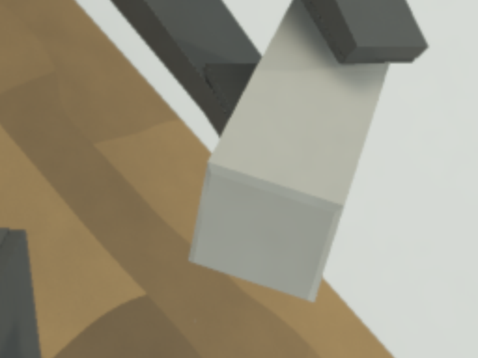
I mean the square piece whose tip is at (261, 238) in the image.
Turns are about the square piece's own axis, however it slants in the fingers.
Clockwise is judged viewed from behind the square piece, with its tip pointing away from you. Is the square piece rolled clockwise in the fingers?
Yes

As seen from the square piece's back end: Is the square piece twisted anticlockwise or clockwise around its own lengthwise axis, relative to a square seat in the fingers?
Clockwise
